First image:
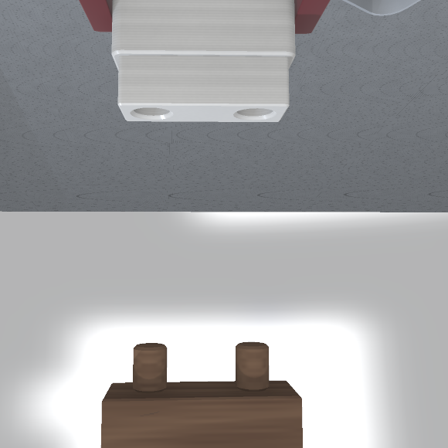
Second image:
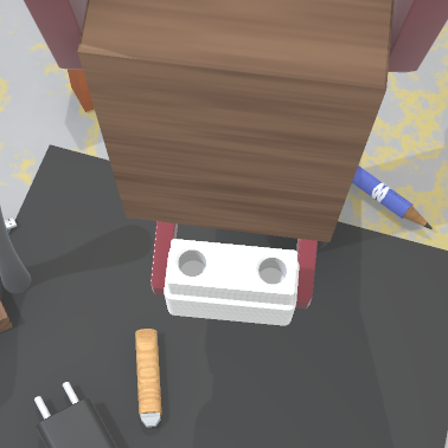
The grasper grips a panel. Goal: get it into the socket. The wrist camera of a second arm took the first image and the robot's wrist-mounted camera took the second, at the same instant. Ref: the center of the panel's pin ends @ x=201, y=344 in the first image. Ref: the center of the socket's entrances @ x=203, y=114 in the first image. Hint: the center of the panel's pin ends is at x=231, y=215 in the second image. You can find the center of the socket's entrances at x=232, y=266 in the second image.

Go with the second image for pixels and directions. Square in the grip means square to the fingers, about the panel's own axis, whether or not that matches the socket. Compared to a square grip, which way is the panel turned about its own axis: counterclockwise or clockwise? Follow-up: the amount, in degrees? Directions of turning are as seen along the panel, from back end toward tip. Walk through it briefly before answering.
Across its tip, its midline runs from x=163, y=206 to x=300, y=223
Square in the fingers, that would run from x=162, y=214 to x=300, y=215
So it's rolled about 7° clockwise
Answer: Clockwise, 7 degrees
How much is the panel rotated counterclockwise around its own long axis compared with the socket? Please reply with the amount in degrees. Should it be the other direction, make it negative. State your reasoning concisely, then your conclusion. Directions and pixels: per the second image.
Across its tip, its midline runs from x=163, y=206 to x=300, y=223
Matched to the socket, that would run from x=163, y=208 to x=300, y=221
So it's rolled about 2° clockwise
Answer: -2
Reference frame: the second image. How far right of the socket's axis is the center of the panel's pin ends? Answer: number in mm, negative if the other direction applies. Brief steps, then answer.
Tip at x=231, y=215, socket at x=232, y=266
Gap along the axis ≈ 52.3 mm
Pushed straight in, it lands at x=229, y=286
Its miss has a component of 2.5 px left
Scale that way ≈ 3.48 px/mm
Offset = 2.5 / 3.48 = 0.7 mm
Answer: -0.7
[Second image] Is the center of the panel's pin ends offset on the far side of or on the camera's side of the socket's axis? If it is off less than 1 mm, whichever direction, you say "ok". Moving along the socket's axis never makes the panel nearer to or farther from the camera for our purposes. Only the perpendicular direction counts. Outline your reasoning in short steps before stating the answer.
The second image: tip at x=231, y=215, socket at x=232, y=266
The first image: tip at x=201, y=344, socket at x=203, y=114
Let g be the gap along the axis, d the offset away from the second image's camera, and s the offset to the right in the second image
s ≈ -0.7 mm
In the second image it looks 11.3 mm out along the axis: 0.33 g + 0.94 d = 11.3
In the first image it looks 52.0 mm out along the axis: 0.96 g - 0.27 d - 0.01 s = 52.0
Solving: g = 52.4 mm, d = -6.4 mm
Answer: Camera's side
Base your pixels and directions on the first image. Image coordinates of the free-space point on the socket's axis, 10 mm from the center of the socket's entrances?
x=203, y=157
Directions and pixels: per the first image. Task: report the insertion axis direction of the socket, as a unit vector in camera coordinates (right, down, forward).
[0.00, -1.00, 0.10]
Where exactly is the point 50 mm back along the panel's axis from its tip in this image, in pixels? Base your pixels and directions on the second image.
x=236, y=93
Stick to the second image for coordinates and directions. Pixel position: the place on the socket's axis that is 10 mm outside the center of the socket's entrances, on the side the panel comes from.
x=233, y=254
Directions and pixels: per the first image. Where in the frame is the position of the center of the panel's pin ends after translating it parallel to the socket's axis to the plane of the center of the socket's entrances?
x=201, y=121
